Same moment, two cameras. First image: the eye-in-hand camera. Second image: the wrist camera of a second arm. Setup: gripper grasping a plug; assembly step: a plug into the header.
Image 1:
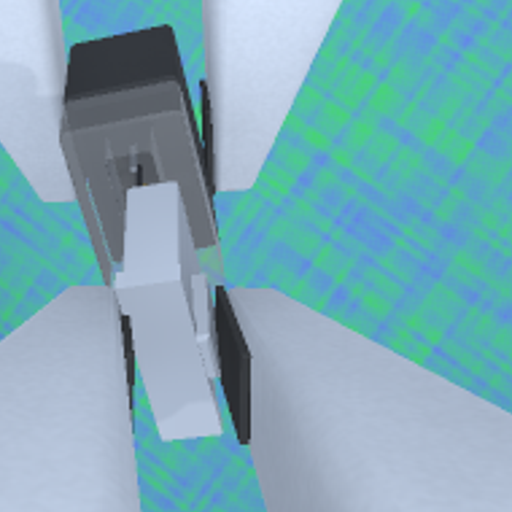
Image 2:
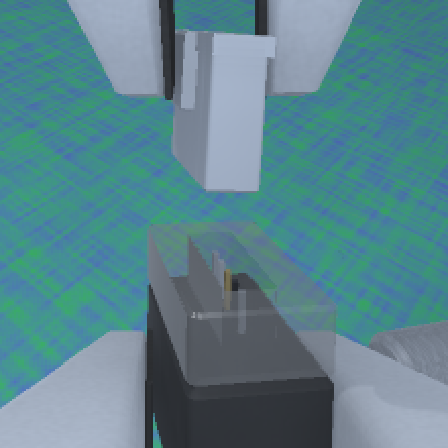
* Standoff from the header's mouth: 11.3 mm
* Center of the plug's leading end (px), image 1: (169, 249)
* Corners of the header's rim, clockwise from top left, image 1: (104, 160), (151, 150), (184, 268), (139, 276)
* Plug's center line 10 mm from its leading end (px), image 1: (170, 320)
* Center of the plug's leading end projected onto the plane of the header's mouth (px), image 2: (208, 272)
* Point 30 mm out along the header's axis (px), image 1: (152, 432)
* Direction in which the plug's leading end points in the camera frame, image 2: [-0.06, 1.00, 0.07]
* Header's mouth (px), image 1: (145, 216)
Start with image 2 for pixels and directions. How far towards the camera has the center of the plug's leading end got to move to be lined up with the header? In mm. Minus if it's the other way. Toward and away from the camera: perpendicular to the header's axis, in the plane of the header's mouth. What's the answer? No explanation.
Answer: -4.8
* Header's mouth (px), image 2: (228, 257)
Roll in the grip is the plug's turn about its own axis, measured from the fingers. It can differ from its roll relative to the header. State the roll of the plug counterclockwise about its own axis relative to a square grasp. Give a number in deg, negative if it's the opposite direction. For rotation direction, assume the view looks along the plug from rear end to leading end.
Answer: 15.1
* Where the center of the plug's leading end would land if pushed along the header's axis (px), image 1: (165, 184)
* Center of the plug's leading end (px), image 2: (210, 171)
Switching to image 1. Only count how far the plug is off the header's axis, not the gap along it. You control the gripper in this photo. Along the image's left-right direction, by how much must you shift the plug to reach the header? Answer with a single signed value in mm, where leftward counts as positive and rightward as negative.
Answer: +2.6 mm
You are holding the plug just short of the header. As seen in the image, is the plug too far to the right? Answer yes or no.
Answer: Yes
